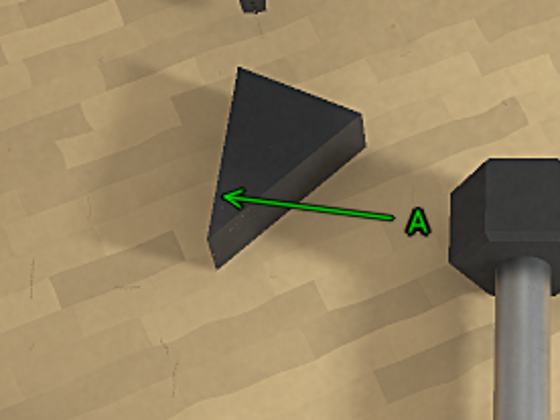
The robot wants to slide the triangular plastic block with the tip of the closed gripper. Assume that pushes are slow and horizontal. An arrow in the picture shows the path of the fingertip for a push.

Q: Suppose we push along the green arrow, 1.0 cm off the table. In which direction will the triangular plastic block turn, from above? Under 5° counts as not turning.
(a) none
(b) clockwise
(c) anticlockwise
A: b
